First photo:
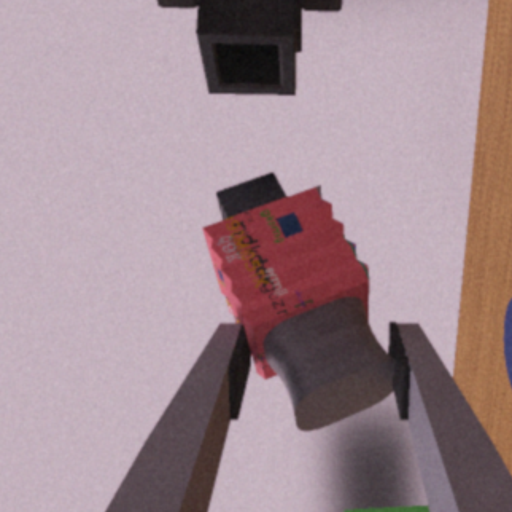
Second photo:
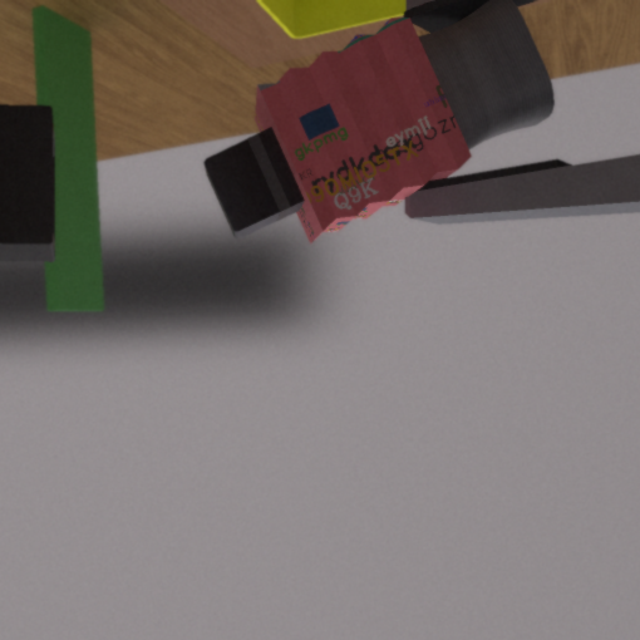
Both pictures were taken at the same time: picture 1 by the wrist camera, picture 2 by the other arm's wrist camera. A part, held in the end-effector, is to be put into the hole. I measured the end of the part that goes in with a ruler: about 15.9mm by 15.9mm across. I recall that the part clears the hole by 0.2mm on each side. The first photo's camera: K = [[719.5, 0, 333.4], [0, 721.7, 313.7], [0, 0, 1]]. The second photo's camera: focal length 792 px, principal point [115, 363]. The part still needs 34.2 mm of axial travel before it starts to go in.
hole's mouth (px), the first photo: [249, 67]
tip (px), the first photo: [248, 201]
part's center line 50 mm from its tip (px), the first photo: [325, 352]
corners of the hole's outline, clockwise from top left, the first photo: [214, 45], [278, 46], [280, 86], [221, 85]
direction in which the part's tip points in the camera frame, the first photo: [-0.41, -0.77, 0.49]
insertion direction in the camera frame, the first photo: [0.00, -0.94, 0.33]
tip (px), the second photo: [219, 202]
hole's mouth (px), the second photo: [54, 189]
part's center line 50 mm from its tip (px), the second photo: [453, 91]
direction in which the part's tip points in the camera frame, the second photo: [-0.90, 0.40, 0.17]
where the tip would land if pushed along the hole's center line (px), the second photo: [55, 200]
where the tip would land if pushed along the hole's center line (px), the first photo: [252, 91]
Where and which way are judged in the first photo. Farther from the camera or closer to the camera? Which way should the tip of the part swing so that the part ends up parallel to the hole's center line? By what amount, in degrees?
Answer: closer, 16 degrees
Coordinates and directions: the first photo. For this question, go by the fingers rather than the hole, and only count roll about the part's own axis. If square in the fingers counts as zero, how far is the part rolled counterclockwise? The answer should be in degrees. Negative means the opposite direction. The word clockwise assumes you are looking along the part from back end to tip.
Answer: 3
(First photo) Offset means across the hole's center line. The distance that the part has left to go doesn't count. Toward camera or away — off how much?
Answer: 10.4 mm away from the camera.
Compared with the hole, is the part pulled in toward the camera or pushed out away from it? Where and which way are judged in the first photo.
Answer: Pushed out
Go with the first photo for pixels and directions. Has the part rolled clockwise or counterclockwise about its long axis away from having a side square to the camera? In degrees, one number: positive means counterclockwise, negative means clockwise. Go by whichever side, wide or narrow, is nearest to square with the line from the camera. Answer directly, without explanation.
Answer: -11
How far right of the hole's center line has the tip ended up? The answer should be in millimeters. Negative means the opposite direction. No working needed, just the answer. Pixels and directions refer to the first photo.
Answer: 1.2
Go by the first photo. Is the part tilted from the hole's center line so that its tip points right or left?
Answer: left
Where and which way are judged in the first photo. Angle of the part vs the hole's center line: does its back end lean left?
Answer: no
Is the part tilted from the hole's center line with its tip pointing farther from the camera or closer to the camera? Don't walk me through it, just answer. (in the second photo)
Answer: farther
